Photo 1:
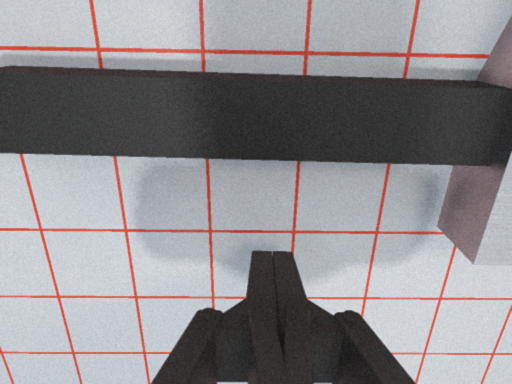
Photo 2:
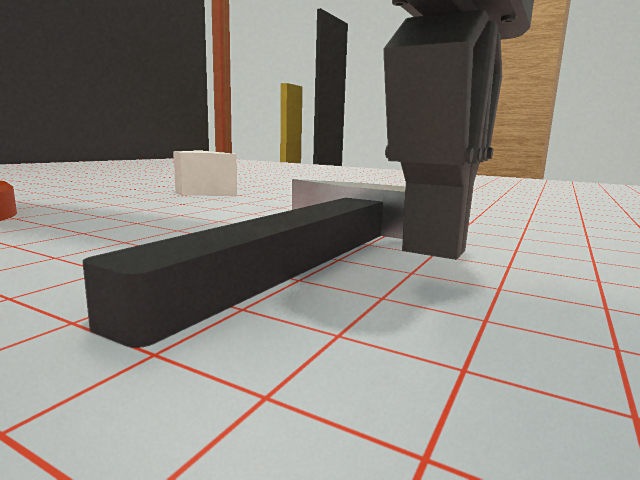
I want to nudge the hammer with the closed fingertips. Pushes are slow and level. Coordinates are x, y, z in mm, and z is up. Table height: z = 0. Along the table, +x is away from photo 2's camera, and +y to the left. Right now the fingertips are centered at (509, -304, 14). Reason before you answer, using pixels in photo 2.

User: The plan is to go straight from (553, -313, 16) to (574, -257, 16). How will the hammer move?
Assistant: Center of mass: (371, 211)
Path: (428, 223) to (314, 212)
Looking along the push, its line passes 37 mm left of the center of mass.
Pushing on the left turns it clockwise.
Answer: It slides, and turns clockwise by about 35° (seen from above).
